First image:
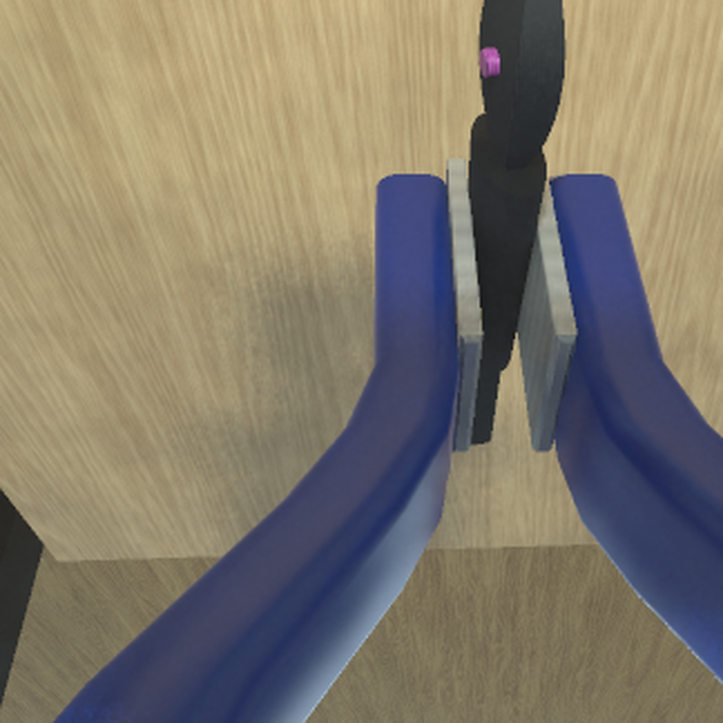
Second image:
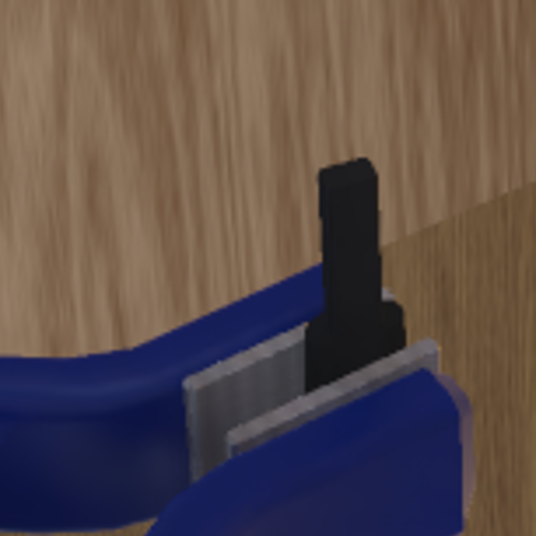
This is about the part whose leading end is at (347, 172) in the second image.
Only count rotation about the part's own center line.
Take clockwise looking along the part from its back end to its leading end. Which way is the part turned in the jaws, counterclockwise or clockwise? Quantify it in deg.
12° counterclockwise

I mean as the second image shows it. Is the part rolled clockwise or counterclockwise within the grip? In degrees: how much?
12° clockwise
